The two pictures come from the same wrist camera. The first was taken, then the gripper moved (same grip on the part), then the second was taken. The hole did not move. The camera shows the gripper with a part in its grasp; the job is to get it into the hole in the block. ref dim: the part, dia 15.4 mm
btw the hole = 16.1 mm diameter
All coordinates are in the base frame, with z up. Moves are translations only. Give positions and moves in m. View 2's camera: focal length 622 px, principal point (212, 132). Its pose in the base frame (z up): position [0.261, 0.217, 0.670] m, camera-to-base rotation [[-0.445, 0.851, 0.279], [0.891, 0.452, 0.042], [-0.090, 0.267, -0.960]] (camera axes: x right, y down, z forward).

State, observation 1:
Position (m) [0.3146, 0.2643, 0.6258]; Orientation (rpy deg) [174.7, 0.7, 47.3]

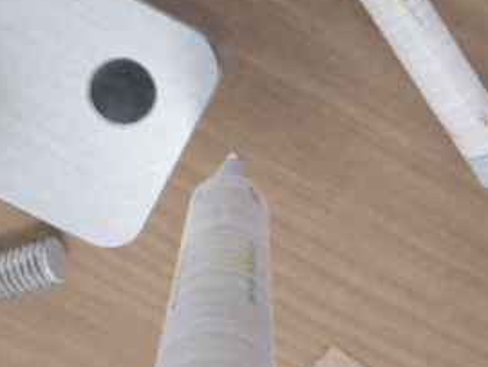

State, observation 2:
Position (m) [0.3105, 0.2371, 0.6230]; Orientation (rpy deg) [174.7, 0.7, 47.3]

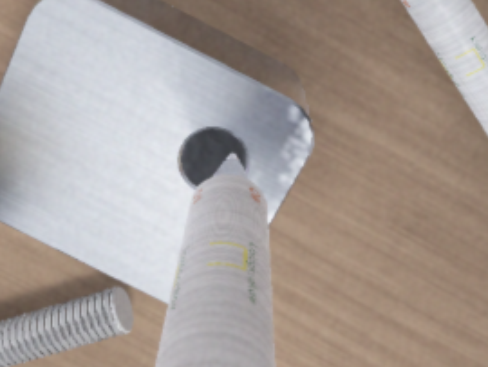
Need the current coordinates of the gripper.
[0.3105, 0.2371, 0.6230]
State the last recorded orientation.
[174.7, 0.7, 47.3]
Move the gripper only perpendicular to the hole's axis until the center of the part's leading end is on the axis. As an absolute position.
[0.3140, 0.2337, 0.6230]
